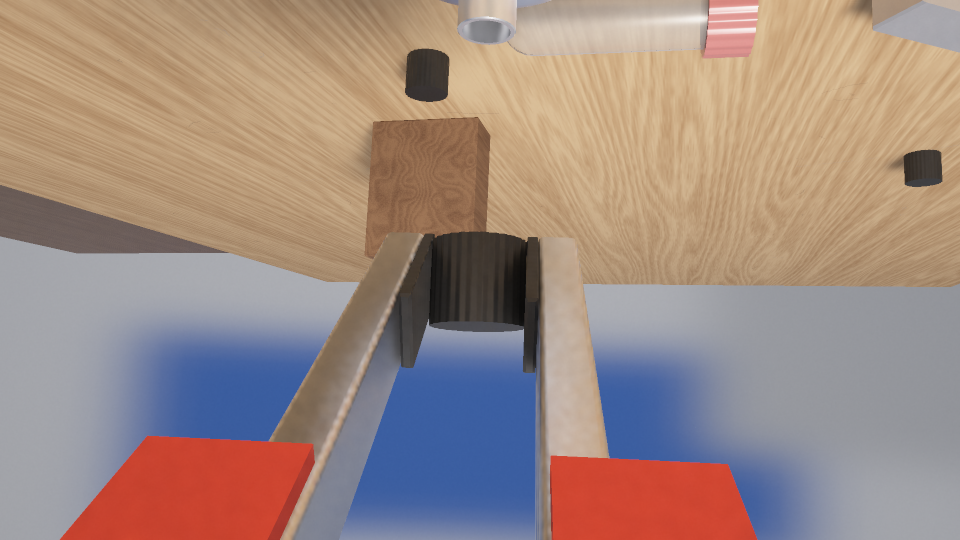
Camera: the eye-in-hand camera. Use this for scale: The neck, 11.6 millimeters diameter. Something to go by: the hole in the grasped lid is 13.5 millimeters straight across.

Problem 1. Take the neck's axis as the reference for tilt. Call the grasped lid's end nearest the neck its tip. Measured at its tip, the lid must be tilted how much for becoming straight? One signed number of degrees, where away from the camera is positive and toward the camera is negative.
-2°
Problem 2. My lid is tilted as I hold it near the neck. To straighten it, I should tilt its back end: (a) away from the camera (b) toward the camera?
a
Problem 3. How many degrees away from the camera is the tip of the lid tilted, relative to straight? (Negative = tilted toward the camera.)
2°
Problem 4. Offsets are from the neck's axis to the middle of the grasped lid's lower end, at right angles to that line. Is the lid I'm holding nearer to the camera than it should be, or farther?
It's farther than it should be.
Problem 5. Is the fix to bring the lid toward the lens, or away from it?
Toward the lens, 3.5 mm.
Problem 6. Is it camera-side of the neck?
No.
